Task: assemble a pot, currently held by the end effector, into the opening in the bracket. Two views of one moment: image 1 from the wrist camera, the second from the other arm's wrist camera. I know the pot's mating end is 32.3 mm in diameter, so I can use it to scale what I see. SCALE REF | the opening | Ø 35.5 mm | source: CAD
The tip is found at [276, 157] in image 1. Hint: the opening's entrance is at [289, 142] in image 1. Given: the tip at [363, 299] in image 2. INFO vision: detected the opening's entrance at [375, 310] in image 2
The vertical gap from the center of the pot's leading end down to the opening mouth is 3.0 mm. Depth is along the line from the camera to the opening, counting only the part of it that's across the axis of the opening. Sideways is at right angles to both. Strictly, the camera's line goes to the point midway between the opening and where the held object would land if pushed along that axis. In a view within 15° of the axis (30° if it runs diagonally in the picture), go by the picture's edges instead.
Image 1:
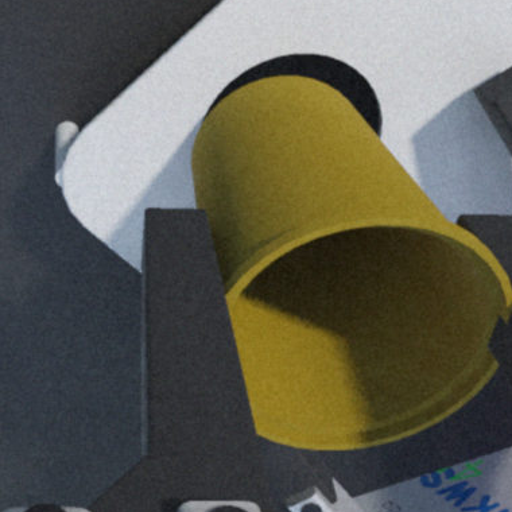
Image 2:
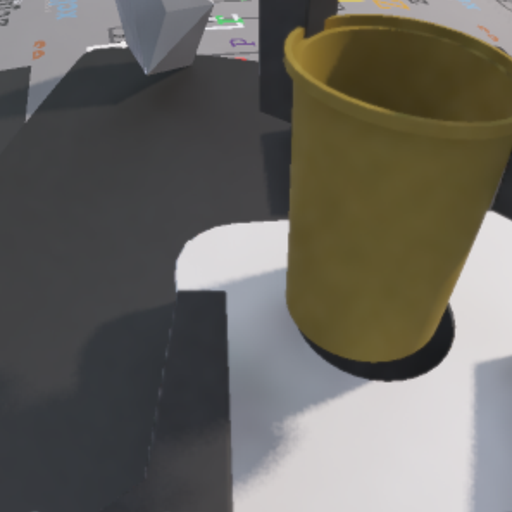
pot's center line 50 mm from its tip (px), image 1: [351, 333]
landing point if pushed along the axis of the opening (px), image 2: [360, 308]
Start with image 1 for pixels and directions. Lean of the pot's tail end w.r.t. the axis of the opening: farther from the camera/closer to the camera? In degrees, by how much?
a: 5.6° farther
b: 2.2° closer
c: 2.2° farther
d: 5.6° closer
b
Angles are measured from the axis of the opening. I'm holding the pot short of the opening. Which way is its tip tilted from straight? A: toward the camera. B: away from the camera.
B
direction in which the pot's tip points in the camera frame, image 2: [0.00, 0.67, 0.74]
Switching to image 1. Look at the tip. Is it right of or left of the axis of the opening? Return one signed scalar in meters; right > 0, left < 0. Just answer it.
-0.0033
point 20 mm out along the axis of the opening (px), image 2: [398, 241]
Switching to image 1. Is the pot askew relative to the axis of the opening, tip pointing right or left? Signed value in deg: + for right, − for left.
1.8
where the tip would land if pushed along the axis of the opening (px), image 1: [273, 149]
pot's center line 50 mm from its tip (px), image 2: [411, 75]
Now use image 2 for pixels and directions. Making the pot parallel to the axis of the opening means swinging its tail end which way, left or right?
right
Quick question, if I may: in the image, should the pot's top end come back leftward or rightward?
It should come back 2.4° rightward.
